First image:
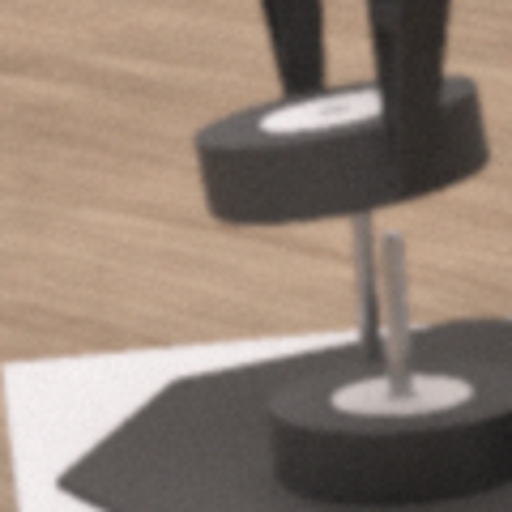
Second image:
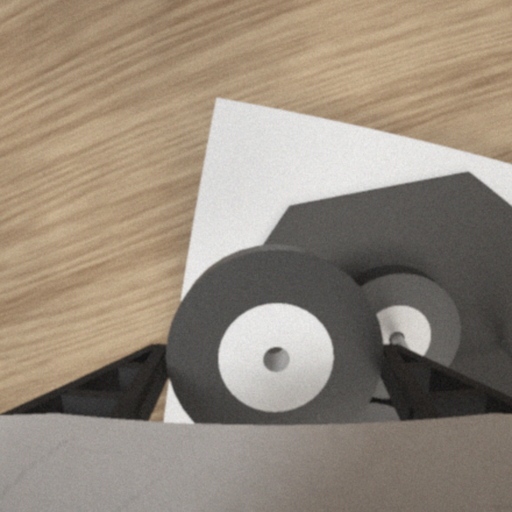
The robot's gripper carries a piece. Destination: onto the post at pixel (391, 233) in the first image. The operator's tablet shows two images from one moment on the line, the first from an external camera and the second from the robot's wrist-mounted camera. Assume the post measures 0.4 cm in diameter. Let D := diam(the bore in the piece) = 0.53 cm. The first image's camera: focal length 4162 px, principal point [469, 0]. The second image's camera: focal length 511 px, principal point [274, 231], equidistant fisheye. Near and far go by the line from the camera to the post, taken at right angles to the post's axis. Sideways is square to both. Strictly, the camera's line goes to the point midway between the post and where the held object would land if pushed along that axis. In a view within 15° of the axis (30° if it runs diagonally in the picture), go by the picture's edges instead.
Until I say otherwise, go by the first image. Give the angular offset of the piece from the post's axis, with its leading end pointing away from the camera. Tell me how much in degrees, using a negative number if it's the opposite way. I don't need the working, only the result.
-1
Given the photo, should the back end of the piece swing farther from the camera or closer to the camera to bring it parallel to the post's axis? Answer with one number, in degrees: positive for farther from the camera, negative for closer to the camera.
-1
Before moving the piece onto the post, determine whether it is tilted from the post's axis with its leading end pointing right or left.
right
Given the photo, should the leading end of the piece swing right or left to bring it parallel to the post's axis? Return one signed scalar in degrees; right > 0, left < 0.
-7
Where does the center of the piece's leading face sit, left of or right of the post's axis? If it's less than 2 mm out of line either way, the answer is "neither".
left
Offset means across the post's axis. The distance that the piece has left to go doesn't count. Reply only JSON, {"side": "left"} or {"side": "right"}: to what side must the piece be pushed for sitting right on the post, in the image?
{"side": "right"}
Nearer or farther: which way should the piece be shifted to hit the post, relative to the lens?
Farther
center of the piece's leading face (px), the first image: [350, 188]
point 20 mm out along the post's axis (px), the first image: [383, 110]
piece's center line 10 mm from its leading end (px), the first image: [337, 123]
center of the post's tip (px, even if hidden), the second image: [418, 376]
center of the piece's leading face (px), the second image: [272, 342]
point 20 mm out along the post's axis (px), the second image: [440, 413]
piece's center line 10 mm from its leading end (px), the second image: [275, 356]
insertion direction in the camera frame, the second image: [0.00, -0.18, 0.98]
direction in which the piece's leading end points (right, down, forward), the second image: [-0.06, -0.07, 1.00]
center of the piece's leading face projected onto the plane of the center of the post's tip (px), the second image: [273, 315]
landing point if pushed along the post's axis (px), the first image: [358, 299]
